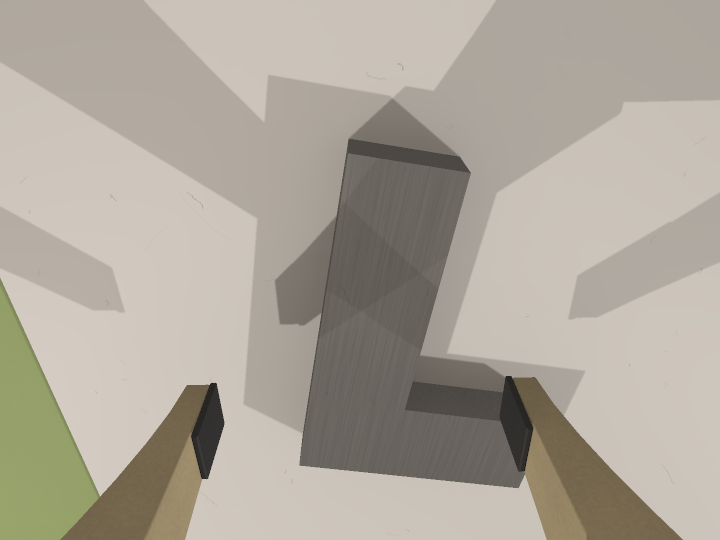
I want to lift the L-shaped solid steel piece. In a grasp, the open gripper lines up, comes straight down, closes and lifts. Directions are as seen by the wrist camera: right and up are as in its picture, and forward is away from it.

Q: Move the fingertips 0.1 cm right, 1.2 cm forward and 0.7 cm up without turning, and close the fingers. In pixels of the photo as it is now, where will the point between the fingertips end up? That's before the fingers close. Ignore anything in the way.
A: (364, 363)

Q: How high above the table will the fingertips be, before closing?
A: 0.7 cm

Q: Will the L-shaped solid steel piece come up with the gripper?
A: Yes.
